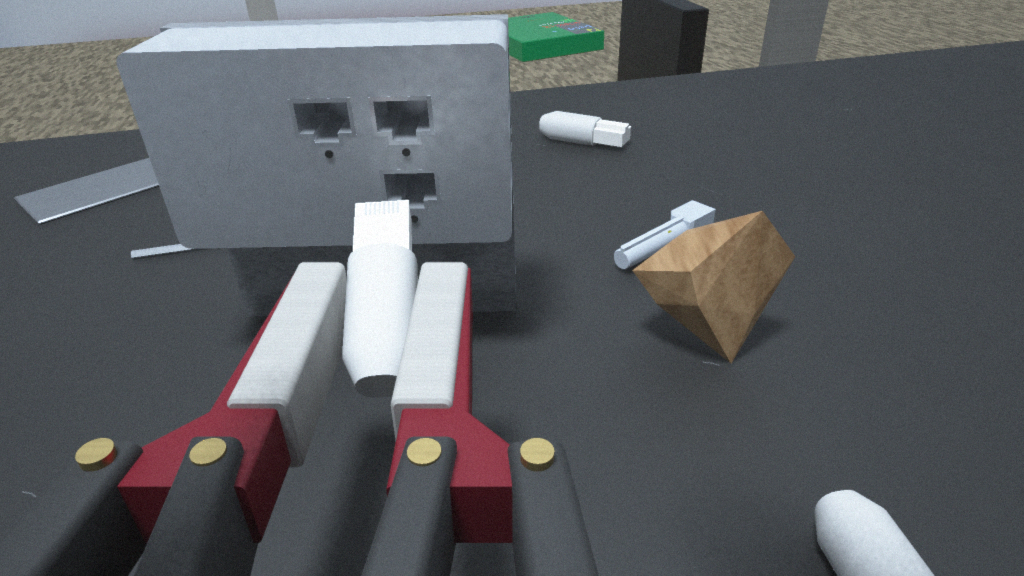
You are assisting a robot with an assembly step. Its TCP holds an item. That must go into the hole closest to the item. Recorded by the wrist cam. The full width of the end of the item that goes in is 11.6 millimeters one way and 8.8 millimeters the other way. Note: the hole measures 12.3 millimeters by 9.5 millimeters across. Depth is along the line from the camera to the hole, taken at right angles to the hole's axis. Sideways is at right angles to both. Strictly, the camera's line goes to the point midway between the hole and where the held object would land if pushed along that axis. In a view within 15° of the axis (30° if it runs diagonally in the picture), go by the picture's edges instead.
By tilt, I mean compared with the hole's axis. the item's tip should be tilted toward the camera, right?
no
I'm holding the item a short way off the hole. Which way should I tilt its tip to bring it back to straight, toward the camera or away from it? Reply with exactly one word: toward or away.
away
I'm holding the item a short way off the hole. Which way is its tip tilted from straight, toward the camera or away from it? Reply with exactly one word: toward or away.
toward
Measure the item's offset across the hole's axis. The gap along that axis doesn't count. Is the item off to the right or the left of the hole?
It's off to the left.
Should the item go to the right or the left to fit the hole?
It should go to the right.
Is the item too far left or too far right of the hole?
left
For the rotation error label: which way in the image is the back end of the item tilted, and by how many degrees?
Right, 13°
